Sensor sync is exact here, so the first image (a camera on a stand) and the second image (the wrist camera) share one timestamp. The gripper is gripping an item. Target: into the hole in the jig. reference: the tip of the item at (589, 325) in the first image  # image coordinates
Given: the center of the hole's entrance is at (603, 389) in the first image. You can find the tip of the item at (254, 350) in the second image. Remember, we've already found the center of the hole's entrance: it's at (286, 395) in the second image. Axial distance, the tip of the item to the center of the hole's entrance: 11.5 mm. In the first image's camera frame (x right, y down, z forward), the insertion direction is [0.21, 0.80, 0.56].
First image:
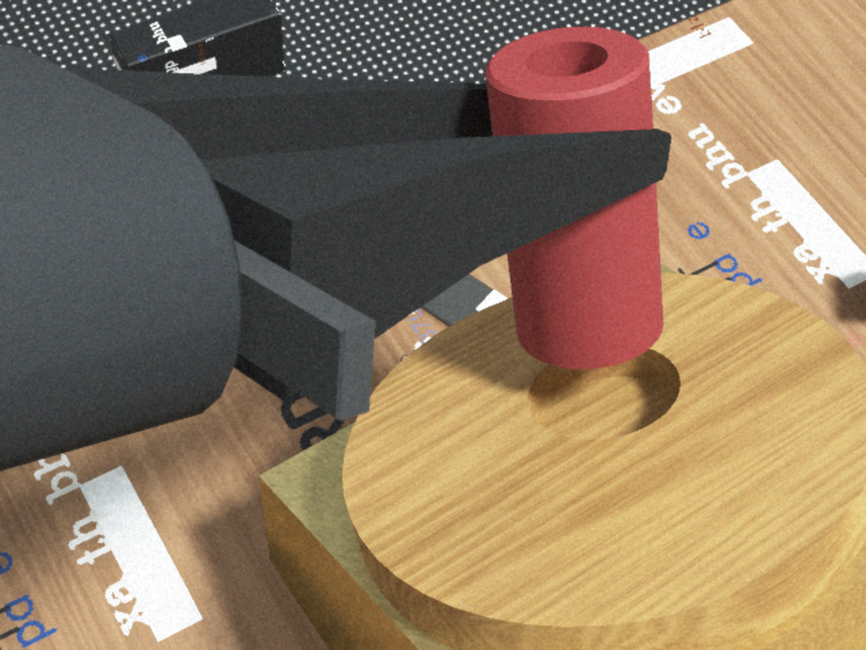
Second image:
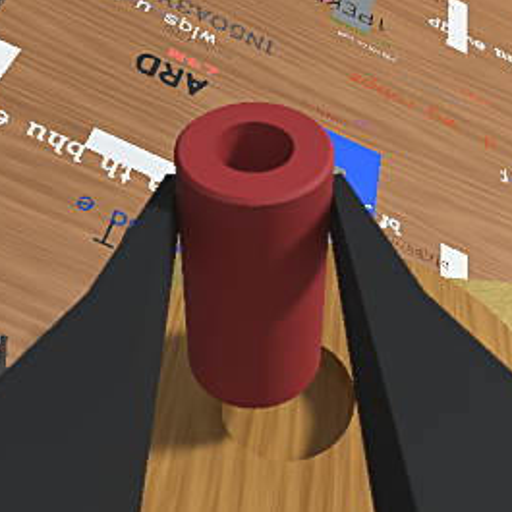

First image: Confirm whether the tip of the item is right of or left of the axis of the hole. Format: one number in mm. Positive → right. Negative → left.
-0.5
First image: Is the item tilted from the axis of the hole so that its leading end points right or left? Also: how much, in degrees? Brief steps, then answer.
Leading end at (589, 325)
50 mm back along its center line: (572, 133)
If it were straight, that would be at (554, 137)
The difference has a component of 18.4 px right
At about 4.72 px/mm, that's 18.4 / 4.72 = 3.9 mm
Its tail end leans asin(3.9 / 50) = 4° that way, so its leading end points left
Answer: Left, 4°
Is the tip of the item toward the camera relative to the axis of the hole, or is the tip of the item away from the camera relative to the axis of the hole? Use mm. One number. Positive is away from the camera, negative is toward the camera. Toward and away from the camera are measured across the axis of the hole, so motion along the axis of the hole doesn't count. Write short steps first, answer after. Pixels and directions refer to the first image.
The first image: leading end at (589, 325), hole at (603, 389)
The second image: leading end at (254, 350), hole at (286, 395)
Let g be the gap along the axis, d the offset away from the first image's camera, and s the offset to the right in the first image
s ≈ -0.5 mm
In the first image it looks 15.2 mm out along the axis: 0.79 g + 0.61 d = 15.2
In the second image it looks -7.9 mm across the axis (right is positive): -0.77 d + 0.64 s = -7.9
Solving: g = 11.6 mm, d = 9.8 mm
Answer: 9.8
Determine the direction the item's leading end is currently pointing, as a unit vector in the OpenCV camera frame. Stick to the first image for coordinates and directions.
[0.13, 0.82, 0.56]
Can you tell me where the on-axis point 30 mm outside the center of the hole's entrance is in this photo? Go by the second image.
(284, 325)
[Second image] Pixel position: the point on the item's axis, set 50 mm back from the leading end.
(254, 206)
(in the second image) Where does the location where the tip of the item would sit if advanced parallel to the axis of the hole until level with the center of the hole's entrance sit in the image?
(256, 375)
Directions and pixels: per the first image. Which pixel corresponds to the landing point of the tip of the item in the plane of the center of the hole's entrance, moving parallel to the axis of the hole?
(596, 364)
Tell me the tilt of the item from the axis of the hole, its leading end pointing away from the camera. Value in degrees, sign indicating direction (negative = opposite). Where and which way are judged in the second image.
-4
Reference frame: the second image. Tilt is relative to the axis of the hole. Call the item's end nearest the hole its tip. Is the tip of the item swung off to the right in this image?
No.
